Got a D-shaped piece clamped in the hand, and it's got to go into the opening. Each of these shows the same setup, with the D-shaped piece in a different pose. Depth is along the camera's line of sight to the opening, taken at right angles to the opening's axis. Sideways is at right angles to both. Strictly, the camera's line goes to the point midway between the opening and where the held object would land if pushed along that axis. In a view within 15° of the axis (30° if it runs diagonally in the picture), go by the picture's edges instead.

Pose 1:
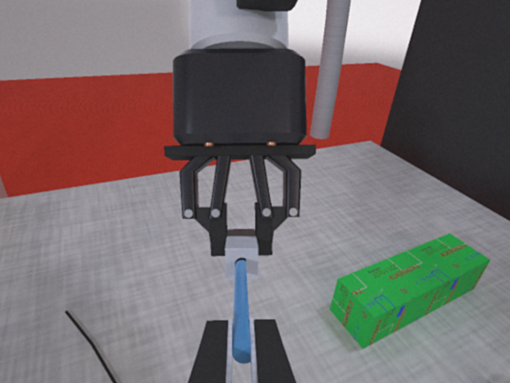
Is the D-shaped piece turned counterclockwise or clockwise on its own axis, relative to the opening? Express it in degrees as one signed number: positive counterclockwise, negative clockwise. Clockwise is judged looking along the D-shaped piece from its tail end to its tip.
0

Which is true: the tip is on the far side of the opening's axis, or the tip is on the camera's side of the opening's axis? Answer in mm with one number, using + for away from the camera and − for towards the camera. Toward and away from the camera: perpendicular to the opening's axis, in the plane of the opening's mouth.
0.0

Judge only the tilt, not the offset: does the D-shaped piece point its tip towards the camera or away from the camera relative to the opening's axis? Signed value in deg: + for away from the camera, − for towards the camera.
0

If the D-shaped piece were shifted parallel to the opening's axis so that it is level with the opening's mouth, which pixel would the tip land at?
x=241, y=264

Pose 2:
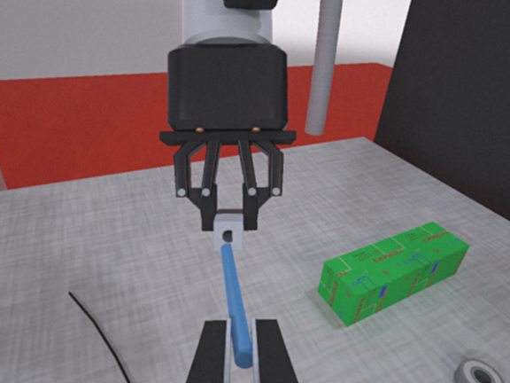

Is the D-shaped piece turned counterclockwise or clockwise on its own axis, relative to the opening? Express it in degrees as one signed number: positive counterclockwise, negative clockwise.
4

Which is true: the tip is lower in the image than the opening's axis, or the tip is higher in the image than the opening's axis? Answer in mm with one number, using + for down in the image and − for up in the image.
0.1

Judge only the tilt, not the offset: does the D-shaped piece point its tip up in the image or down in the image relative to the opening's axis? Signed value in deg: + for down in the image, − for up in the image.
-9

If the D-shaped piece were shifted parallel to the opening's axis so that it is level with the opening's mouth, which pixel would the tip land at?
x=228, y=236

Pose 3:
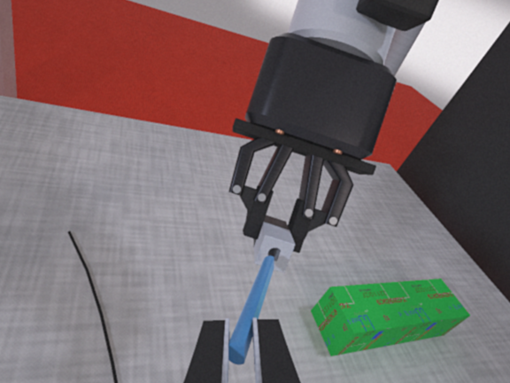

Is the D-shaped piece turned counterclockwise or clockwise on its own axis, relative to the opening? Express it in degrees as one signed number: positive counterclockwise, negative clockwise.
19

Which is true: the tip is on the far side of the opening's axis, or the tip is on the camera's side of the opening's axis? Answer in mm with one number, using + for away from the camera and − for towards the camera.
-0.7

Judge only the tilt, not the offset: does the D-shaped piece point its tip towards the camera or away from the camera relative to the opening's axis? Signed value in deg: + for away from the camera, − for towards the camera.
4

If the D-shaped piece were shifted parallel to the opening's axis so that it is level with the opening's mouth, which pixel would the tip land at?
x=268, y=254

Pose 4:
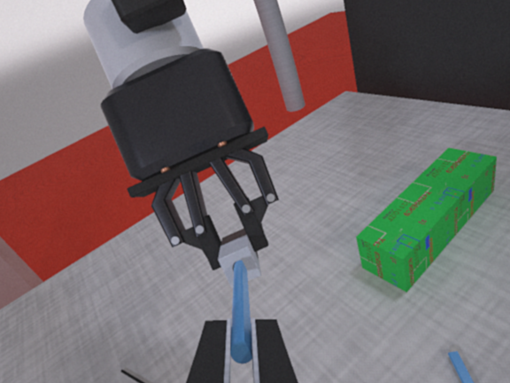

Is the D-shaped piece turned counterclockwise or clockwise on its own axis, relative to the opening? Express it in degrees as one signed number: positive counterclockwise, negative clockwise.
2

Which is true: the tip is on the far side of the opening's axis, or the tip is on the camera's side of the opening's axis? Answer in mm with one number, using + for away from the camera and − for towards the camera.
-1.5

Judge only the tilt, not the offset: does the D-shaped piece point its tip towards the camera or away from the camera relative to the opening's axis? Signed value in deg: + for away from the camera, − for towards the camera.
0

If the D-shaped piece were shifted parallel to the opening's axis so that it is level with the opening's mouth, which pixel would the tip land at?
x=241, y=264

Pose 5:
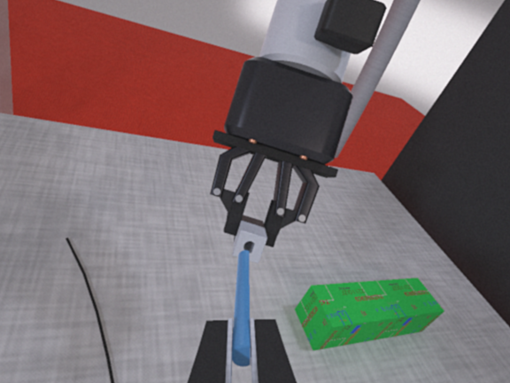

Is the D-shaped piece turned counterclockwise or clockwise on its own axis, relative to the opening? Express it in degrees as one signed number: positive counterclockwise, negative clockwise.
18

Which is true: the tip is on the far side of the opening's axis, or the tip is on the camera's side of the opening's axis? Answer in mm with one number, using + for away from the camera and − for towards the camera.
-7.0

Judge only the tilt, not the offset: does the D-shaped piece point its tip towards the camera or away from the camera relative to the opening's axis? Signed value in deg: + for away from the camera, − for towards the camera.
-3

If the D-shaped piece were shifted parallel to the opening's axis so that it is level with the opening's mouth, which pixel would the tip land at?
x=244, y=236

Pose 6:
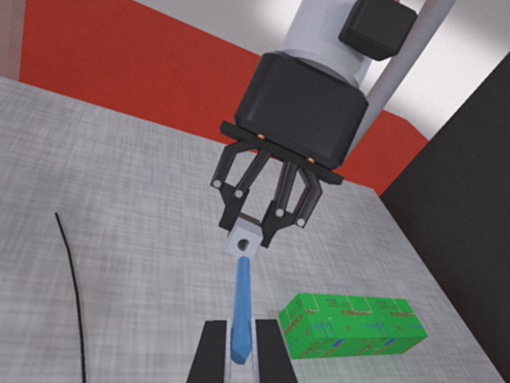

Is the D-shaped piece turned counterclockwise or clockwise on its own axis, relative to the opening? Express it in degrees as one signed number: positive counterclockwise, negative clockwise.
0

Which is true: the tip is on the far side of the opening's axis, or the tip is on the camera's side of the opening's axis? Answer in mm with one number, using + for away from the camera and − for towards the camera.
0.0

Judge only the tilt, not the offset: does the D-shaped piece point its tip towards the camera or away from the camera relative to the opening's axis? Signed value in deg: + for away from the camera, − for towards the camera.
0

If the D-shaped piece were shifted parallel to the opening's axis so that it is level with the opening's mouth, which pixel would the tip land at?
x=243, y=245

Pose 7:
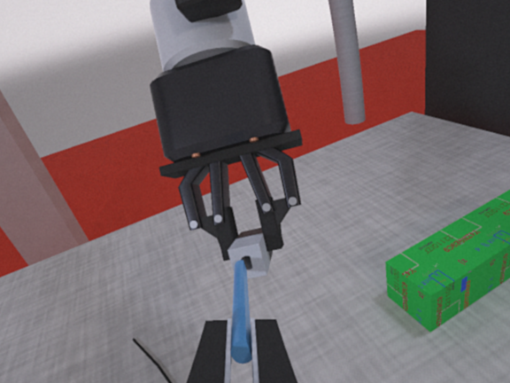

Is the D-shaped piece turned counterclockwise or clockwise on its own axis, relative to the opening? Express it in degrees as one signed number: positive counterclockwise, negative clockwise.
4

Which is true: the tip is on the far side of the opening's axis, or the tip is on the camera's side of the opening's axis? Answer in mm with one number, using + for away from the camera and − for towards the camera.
1.5

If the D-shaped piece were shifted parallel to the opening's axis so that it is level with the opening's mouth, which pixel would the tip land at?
x=242, y=263

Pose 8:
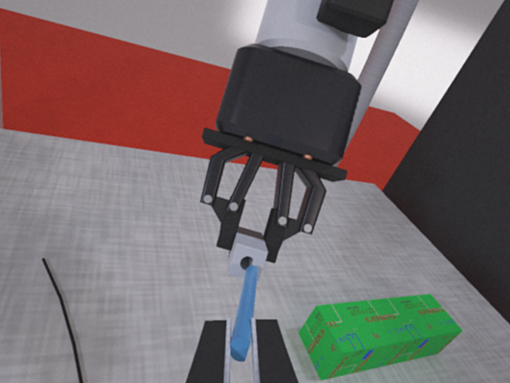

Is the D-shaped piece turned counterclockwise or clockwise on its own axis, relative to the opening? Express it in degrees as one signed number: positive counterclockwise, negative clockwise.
-1

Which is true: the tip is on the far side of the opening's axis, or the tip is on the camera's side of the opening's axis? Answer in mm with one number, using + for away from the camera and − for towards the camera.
3.7

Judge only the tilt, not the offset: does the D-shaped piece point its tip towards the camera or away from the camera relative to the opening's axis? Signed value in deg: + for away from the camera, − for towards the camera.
3

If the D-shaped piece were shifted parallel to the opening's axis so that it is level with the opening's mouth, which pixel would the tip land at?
x=252, y=270
